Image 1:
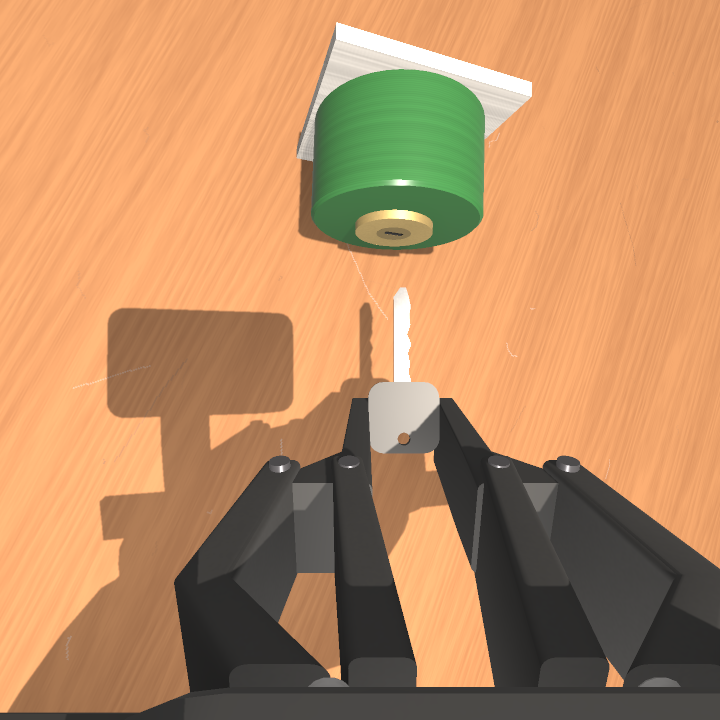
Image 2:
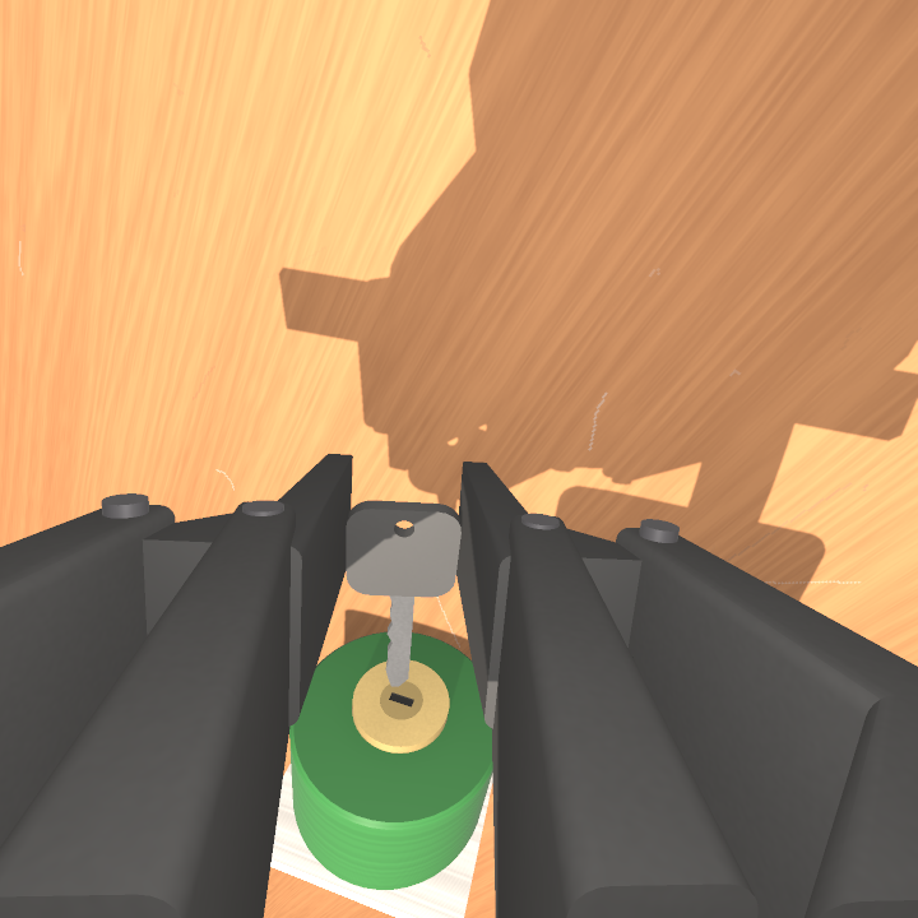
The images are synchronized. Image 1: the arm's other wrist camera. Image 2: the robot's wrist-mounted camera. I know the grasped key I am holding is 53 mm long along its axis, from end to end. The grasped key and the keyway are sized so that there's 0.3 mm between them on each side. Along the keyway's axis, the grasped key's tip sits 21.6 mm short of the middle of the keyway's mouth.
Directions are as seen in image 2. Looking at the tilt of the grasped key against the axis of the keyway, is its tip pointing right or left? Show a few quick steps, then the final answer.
Tip at x=395, y=683
50 mm back along its center line: x=405, y=516
If it were straight, that would be at x=413, y=519
The difference has a component of 8.7 px left
At about 5.17 px/mm, that's 8.7 / 5.17 = 1.7 mm
Its rear end leans asin(1.7 / 50) = 2° that way, so its tip points right
So: right
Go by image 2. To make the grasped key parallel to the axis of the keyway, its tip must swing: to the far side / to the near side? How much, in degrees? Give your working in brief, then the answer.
Tip at x=395, y=683
50 mm back along its center line: x=405, y=516
If it were straight, that would be at x=413, y=519
The difference has a component of 1.3 px to the far side
At about 3.17 px/mm, that's 1.3 / 3.17 = 0.4 mm
Its rear end leans asin(0.4 / 50) = 0° that way
So: 0°
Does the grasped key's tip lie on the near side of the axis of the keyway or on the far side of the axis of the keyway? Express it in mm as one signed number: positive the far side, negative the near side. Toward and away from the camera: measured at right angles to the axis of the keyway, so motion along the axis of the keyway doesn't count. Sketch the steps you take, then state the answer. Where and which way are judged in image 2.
Image 2: tip at x=395, y=683, keyway at x=401, y=699
Image 1: tip at x=402, y=288, keyway at x=393, y=233
Let g be the gap along the axis, d the offset away from image 2's camera, and s the offset to the right in image 2
s ≈ -2.1 mm
In image 2 it looks 3.5 mm out along the axis: 0.57 g + 0.82 d + 0.01 s = 3.5
In image 1 it looks 16.7 mm out along the axis: 0.94 g + 0.34 d - 0.04 s = 16.7
Solving: g = 21.5 mm, d = -10.7 mm
So: -10.7
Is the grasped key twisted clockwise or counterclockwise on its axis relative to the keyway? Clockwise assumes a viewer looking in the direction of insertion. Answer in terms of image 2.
counterclockwise
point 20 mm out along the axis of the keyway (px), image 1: x=391, y=290
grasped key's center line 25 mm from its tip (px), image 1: x=403, y=365
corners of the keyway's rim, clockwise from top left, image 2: x=392, y=692, x=414, y=699, x=411, y=707, x=388, y=699
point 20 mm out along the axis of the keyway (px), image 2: x=407, y=652
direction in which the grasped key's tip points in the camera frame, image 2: [-0.10, 0.86, 0.50]
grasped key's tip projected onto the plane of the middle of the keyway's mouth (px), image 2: x=389, y=735
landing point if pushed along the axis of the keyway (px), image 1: x=404, y=222
